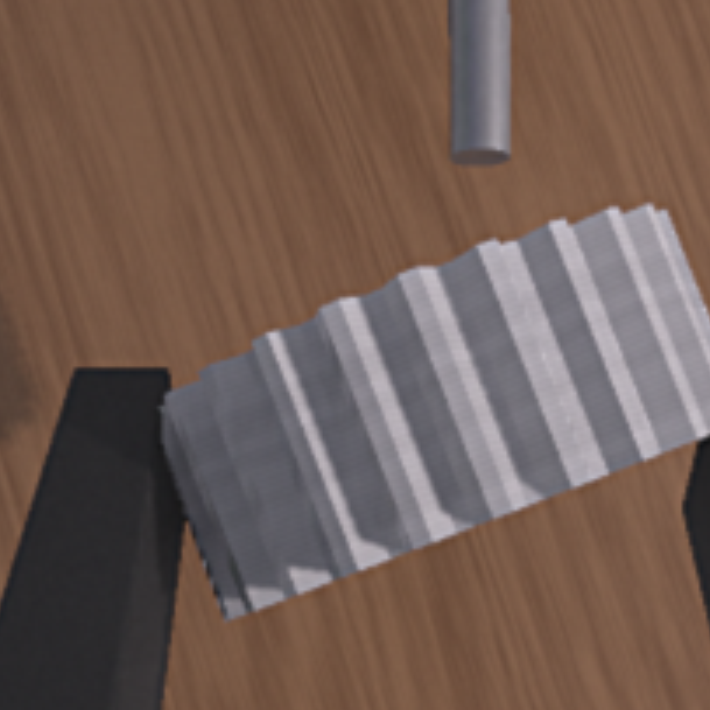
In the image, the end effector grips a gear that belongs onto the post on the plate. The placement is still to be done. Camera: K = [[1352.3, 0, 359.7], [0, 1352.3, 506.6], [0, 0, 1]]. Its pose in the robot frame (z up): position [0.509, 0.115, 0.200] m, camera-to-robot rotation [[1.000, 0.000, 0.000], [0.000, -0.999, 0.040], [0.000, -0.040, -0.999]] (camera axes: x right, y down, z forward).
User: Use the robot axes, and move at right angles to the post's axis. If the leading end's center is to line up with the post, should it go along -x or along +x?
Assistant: +x
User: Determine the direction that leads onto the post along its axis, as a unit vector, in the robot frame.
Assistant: [0.00, 1.00, 0.00]
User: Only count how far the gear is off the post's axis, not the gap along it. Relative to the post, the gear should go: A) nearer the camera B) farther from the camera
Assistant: A
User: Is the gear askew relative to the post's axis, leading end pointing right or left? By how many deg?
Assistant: left, 21°
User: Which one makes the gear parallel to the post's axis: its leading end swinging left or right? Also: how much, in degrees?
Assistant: right, 21°
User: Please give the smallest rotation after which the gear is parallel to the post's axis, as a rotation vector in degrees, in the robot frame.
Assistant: [0, 0, -21]
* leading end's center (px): (406, 326)
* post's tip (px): (479, 157)
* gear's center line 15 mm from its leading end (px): (463, 472)
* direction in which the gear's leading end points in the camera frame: [-0.36, -0.93, 0.04]
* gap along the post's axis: 15.1 mm
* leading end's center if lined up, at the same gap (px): (480, 319)
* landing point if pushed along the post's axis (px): (406, 170)
